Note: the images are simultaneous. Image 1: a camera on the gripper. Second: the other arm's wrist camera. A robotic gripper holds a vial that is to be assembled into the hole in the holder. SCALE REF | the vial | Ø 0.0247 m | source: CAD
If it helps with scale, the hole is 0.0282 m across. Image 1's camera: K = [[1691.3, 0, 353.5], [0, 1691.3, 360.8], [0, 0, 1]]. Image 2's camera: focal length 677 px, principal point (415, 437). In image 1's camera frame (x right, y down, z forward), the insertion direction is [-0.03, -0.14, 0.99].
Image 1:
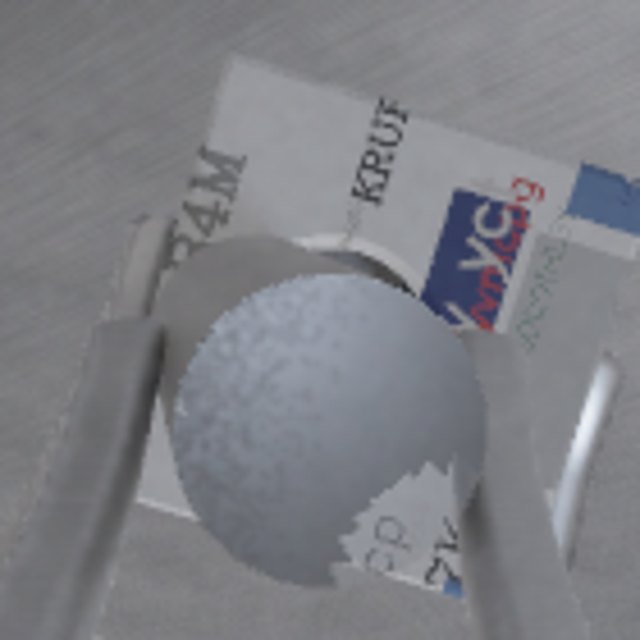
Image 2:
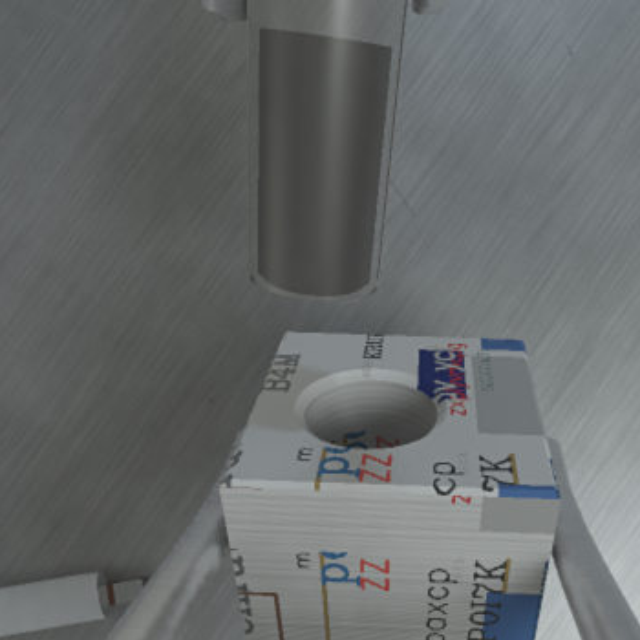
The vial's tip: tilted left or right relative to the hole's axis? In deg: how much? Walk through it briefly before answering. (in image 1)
Tip at (252, 337)
50 mm back along its center line: (300, 394)
If it were straight, that would be at (237, 405)
The difference has a component of 63.2 px right
At about 11.11 px/mm, that's 63.2 / 11.11 = 5.7 mm
Its rear end leans asin(5.7 / 50) = 7° that way, so its tip points left
Answer: Left, 7 degrees
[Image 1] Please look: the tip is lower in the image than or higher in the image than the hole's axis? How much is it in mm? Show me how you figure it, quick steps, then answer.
Tip at (252, 337), hole at (329, 353)
Gap along the axis ≈ 25.7 mm
Pushed straight in, it lands at (258, 314)
Its miss has a component of 39.2 px up in the image
Scale that way ≈ 7.38 px/mm
Offset = 39.2 / 7.38 = 5.3 mm
Answer: Higher, 5.3 mm
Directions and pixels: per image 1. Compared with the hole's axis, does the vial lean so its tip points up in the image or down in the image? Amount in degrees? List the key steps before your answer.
Tip at (252, 337)
50 mm back along its center line: (300, 394)
If it were straight, that would be at (237, 405)
The difference has a component of 9.9 px up in the image
At about 10.96 px/mm, that's 9.9 / 10.96 = 0.9 mm
Its rear end leans asin(0.9 / 50) = 1° that way, so its tip points down in the image
Answer: Down, 1 degree
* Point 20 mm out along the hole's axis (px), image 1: (332, 374)
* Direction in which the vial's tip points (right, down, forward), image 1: [-0.14, -0.12, 0.98]
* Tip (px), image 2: (314, 282)
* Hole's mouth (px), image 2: (371, 405)
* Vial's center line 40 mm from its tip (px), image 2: (326, 40)
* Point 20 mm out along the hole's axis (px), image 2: (369, 316)
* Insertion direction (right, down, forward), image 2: [-0.02, 0.83, 0.56]
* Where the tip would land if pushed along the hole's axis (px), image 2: (321, 398)
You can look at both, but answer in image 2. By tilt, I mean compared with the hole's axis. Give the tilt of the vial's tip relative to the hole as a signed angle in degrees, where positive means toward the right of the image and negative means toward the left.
-6°
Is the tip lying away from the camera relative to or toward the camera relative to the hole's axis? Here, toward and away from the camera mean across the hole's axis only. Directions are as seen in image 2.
Away
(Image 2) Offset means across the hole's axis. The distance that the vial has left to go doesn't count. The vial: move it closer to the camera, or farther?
Closer
